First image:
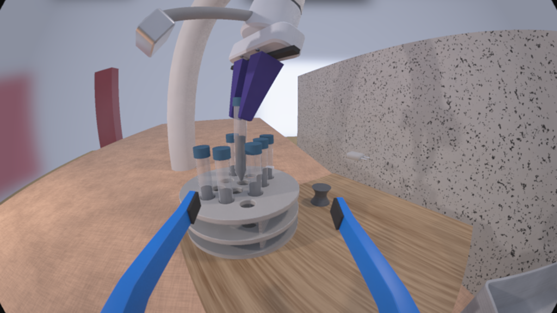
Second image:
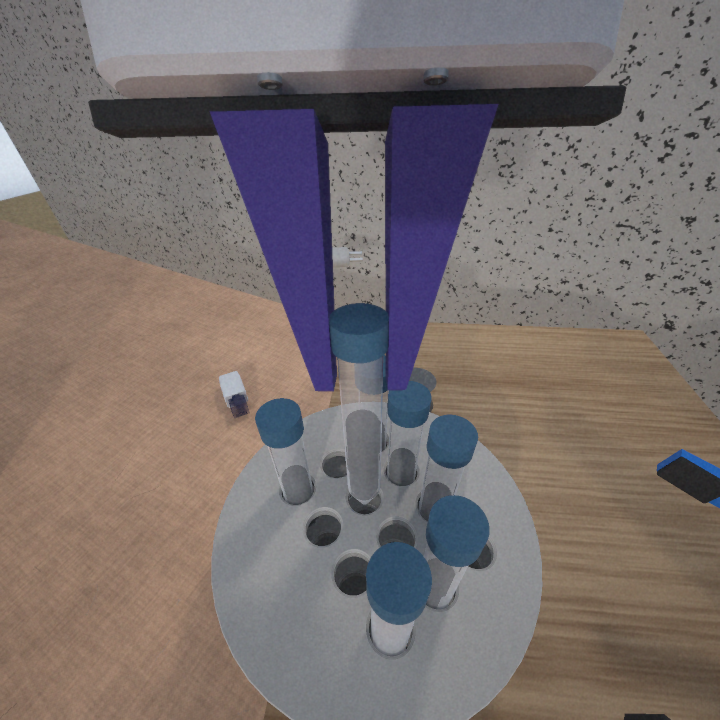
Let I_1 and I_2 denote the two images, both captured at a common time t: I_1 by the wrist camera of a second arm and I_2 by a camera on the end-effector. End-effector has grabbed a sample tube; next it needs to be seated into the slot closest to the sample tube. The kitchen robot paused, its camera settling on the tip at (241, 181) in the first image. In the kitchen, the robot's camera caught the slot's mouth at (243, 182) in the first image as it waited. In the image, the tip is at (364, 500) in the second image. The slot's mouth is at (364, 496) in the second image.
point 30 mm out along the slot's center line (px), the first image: (242, 158)
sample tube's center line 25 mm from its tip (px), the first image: (240, 160)
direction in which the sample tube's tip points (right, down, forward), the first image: [-0.03, 0.97, 0.25]
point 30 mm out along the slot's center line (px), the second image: (363, 459)
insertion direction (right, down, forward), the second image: [0.02, 0.74, 0.67]
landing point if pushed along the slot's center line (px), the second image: (364, 503)
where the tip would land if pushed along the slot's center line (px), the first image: (241, 182)
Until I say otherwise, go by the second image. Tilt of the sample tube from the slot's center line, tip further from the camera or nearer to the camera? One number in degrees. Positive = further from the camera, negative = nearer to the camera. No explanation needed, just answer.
-3
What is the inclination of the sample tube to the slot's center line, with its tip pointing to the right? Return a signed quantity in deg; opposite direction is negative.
0
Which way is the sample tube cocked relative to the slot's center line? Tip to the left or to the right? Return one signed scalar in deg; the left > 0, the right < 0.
0
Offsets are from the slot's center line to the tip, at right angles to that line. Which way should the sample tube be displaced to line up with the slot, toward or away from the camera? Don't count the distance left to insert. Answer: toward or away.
away
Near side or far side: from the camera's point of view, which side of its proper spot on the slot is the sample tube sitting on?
Near side
